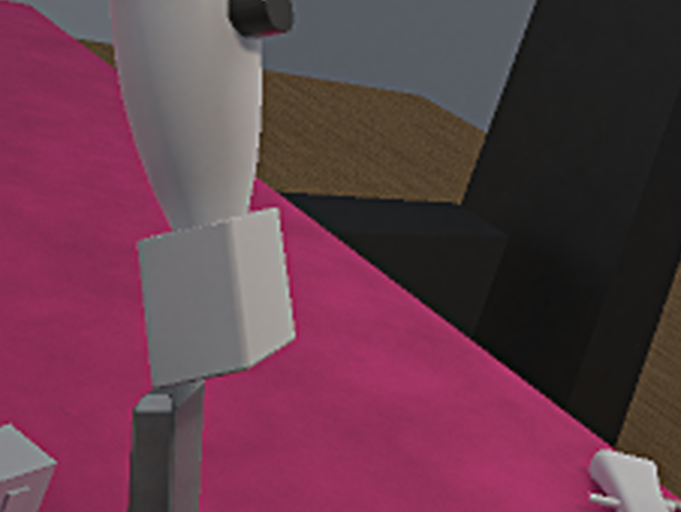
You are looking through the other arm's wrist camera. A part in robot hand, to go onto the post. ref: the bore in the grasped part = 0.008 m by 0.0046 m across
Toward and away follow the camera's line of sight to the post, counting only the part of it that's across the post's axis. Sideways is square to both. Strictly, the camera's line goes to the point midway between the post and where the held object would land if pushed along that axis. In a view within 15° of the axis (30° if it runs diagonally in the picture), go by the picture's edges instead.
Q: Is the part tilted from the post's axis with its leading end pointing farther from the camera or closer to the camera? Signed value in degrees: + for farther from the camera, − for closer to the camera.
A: -10
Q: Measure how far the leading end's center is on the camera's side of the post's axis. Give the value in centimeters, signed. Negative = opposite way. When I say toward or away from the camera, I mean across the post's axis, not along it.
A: 0.34
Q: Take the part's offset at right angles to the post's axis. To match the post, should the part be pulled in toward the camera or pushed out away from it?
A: Pushed out
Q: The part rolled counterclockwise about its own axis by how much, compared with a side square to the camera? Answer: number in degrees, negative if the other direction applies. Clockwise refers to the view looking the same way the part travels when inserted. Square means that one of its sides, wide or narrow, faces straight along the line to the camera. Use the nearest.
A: -24
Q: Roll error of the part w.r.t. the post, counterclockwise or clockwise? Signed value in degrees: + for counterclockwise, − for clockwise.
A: -4
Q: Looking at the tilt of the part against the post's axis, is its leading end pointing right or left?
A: Right
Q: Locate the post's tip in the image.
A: [170, 383]
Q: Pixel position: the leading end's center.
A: [228, 364]
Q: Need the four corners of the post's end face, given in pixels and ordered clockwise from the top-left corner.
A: [142, 395], [168, 371], [197, 371], [172, 395]
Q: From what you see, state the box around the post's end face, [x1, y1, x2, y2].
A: [142, 371, 197, 395]
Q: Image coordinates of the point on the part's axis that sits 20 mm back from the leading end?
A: [202, 148]
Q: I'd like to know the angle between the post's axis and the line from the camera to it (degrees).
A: 72
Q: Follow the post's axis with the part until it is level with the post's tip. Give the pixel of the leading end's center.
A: [227, 389]
